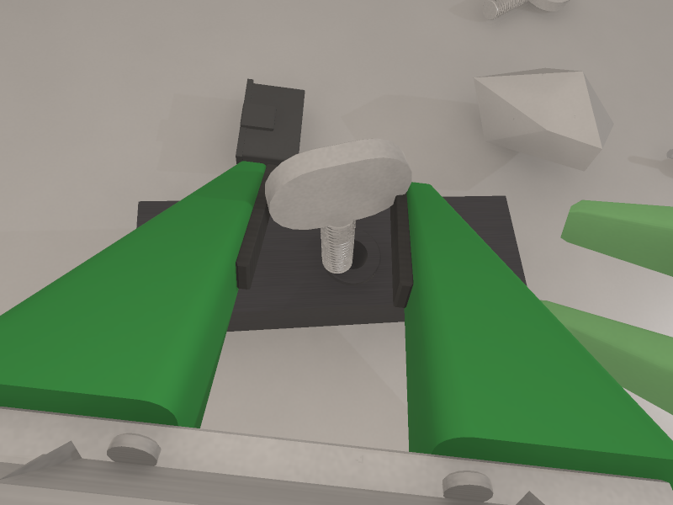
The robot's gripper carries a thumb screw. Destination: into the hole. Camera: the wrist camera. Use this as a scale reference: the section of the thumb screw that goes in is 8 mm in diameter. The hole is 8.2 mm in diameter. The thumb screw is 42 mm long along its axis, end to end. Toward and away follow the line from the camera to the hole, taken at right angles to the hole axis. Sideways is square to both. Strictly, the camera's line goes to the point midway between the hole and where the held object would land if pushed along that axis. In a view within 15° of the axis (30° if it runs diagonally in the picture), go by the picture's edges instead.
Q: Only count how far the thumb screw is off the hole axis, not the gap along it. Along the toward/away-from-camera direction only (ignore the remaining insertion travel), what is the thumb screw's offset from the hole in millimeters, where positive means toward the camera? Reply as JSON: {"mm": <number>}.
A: {"mm": 3}
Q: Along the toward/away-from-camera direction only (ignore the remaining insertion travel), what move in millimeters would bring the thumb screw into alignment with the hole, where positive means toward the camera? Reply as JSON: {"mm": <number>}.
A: {"mm": -3}
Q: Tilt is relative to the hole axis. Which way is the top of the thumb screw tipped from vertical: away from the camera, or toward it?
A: away
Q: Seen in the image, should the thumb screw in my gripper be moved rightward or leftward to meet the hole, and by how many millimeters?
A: Rightward, 3 mm
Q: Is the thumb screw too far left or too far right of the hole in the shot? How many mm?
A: Left, 3 mm
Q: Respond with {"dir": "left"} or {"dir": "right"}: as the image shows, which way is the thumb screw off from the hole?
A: {"dir": "left"}
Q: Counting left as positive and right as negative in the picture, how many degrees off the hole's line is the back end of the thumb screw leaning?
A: 9°
